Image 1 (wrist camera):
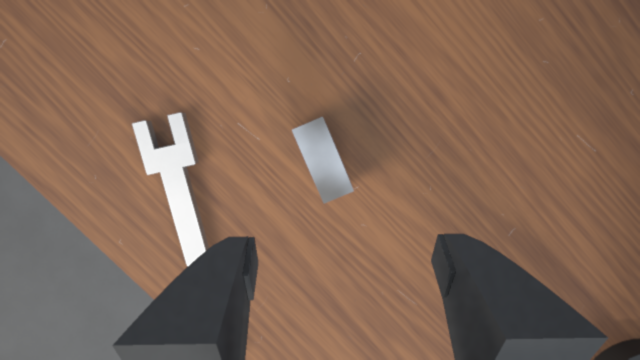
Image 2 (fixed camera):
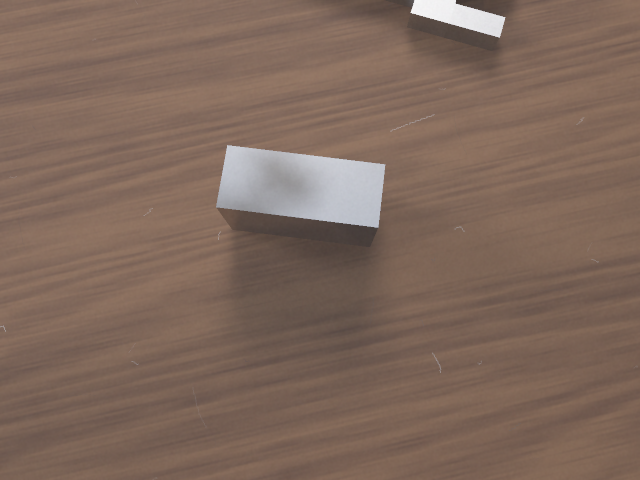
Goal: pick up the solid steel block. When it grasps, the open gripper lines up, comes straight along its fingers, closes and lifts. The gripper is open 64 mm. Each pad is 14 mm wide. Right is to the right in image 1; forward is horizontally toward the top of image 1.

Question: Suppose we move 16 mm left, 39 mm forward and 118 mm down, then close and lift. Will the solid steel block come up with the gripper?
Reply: Yes.

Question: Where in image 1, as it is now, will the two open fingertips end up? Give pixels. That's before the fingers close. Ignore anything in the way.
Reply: [257, 131] and [356, 130]

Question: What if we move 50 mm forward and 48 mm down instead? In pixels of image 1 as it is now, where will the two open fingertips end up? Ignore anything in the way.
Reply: [269, 111] and [407, 110]

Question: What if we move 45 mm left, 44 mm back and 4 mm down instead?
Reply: [143, 356] and [309, 353]
